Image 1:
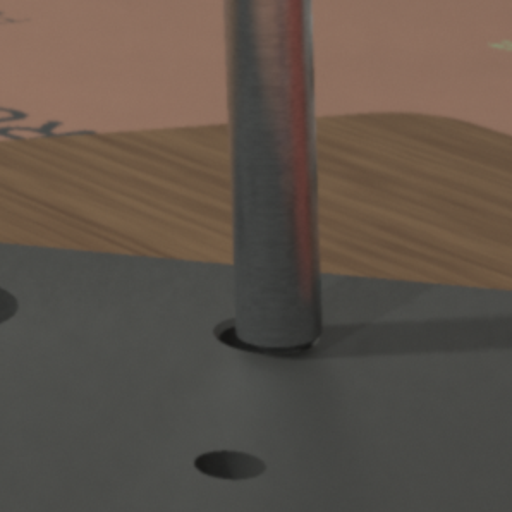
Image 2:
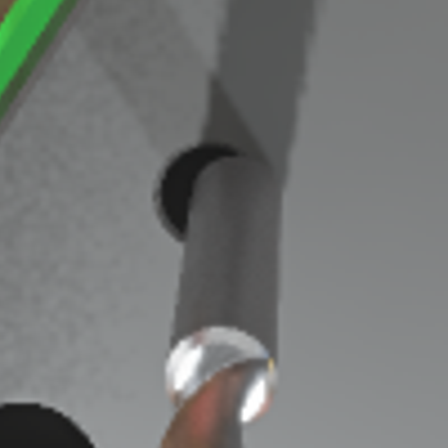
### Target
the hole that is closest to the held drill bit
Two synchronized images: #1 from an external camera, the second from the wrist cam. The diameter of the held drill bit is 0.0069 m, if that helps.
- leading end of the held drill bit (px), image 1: (279, 339)
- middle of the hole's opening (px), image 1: (265, 334)
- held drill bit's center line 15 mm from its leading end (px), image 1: (273, 158)
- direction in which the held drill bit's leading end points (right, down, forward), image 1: [0.05, 0.97, 0.23]
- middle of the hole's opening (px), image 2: (208, 195)
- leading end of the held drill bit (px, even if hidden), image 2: (237, 196)
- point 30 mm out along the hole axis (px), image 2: (204, 332)
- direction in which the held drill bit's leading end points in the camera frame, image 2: [0.05, -0.12, 0.99]
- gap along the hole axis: 0.4 mm
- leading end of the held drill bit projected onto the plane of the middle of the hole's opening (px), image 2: (237, 194)
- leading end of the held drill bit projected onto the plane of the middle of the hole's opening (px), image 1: (279, 344)
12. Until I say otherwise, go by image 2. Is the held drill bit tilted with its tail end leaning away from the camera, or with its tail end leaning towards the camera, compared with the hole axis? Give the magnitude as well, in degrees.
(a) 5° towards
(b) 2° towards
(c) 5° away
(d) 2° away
c
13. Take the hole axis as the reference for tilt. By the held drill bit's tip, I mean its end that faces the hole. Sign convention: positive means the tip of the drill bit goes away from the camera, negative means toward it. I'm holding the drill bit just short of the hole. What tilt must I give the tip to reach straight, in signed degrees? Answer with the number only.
5
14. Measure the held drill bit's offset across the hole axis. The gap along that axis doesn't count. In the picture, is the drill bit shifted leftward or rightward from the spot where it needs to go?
It's shifted rightward.
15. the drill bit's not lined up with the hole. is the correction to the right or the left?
to the left
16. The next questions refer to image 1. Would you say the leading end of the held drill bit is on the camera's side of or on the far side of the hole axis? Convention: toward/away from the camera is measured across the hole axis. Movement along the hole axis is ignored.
camera's side
